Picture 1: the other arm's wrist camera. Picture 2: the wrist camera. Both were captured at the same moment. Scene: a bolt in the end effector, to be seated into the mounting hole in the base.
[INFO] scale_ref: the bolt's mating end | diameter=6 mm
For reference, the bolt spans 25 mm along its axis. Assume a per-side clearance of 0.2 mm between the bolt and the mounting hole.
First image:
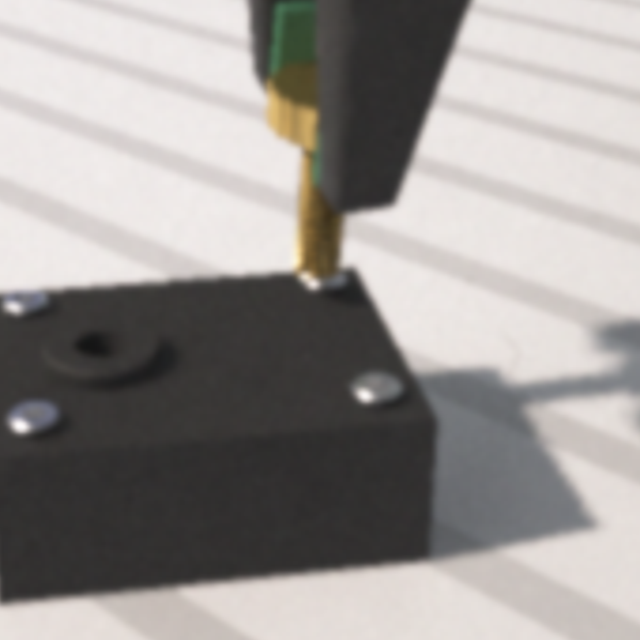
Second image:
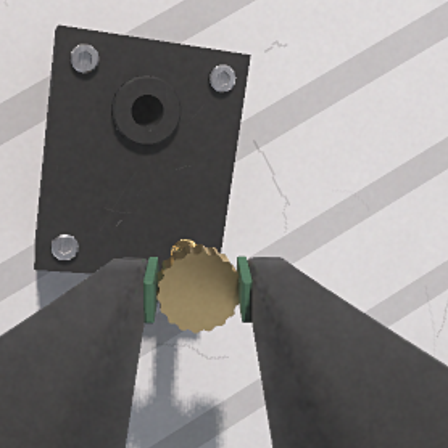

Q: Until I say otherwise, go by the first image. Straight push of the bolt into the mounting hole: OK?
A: Not yet. Tilt the bolt's tail end 6° farther from the camera, pivoting on its tip. Move the bolt 25.5 mm left and 14.7 mm closer to the camera. Then slide it straight in.
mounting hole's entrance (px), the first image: [102, 343]
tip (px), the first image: [317, 269]
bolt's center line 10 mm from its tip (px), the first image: [322, 198]
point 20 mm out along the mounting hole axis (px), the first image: [94, 181]
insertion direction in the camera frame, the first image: [0.01, 0.90, 0.43]
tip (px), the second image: [185, 252]
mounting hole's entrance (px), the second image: [147, 111]
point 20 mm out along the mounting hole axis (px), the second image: [166, 119]
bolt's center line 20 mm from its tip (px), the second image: [196, 283]
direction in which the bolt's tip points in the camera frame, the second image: [-0.11, -0.22, 0.97]
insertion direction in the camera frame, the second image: [-0.23, -0.21, 0.95]
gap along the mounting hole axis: 2.0 mm
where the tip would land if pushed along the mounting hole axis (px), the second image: [183, 249]
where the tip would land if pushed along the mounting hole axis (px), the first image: [317, 284]
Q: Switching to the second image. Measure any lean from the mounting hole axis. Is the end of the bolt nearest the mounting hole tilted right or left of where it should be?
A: right
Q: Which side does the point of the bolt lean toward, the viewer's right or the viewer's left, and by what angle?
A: The viewer's right, 7°
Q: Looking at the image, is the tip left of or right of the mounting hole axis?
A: right
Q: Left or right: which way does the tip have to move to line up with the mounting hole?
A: left
